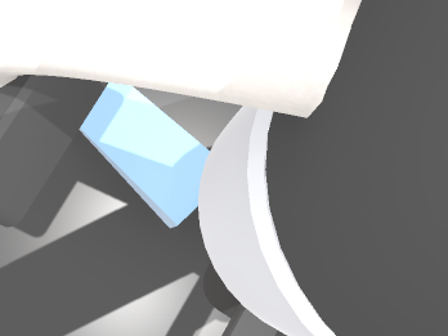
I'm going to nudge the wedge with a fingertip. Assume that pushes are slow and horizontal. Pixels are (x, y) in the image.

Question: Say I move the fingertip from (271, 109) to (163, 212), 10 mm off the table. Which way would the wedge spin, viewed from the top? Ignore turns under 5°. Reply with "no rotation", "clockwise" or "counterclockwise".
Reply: clockwise
